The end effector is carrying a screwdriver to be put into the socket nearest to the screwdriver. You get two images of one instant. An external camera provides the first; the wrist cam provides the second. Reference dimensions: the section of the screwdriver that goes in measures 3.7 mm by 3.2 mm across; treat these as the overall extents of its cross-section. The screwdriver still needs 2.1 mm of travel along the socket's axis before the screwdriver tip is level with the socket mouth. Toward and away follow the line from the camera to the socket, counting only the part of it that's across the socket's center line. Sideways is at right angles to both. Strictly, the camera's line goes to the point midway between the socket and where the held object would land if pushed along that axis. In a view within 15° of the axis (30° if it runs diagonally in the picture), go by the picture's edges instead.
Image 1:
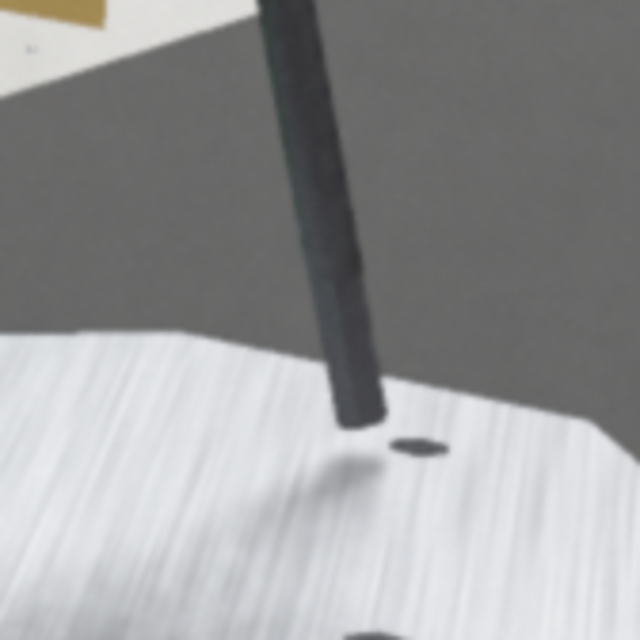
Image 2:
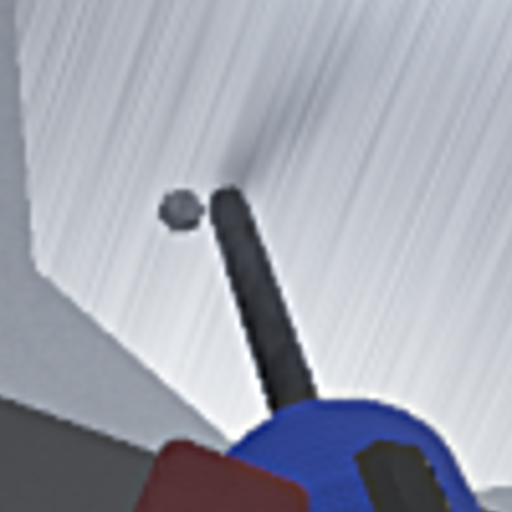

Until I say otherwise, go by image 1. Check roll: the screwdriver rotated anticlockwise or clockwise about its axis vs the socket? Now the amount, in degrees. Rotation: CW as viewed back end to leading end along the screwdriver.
Hard to tell from this view: somewhere between 19 deg clockwise and 11 deg anticlockwise. I'd look again from closer, or from another side.
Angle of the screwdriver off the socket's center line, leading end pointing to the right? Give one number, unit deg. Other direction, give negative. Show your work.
Leading end at (363, 423)
20 mm back along its center line: (307, 122)
If it were straight, that would be at (388, 121)
The difference has a component of 80.4 px to the left
At about 15.81 px/mm, that's 80.4 / 15.81 = 5.1 mm
Its back end leans asin(5.1 / 20) = 15° that way, so its leading end points to the right
Answer: 15
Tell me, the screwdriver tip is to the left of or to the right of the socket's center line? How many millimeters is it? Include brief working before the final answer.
Leading end at (363, 423), socket at (419, 447)
Gap along the axis ≈ 2.1 mm
Pushed straight in, it lands at (360, 454)
Its miss has a component of 57.4 px to the left
Scale that way ≈ 15.4 px/mm
Offset = 57.4 / 15.4 = 3.7 mm
Answer: left, 3.7 mm
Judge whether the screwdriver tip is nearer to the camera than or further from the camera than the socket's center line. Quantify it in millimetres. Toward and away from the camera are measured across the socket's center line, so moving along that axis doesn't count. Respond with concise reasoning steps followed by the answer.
Image 1: leading end at (363, 423), socket at (419, 447)
Image 2: leading end at (226, 203), socket at (181, 211)
Let g be the gap along the axis, d the offset away from image 1's camera, and s the offset to the right in image 1
s ≈ -3.7 mm
In image 1 it looks 1.2 mm out along the axis: 0.96 g + 0.29 d = 1.2
In image 2 it looks -2.6 mm out along the axis: 0.28 g + 0.93 d + 0.22 s = -2.6
Solving: g = 2.0 mm, d = -2.5 mm
Answer: nearer, 2.5 mm
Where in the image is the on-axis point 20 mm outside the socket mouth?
(444, 148)
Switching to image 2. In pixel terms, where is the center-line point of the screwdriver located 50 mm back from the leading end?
(319, 479)
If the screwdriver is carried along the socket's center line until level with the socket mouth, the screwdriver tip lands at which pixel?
(229, 197)
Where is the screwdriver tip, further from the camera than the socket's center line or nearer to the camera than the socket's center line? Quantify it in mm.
nearer, 3.2 mm
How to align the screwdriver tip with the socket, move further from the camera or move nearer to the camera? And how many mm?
further, 3.2 mm
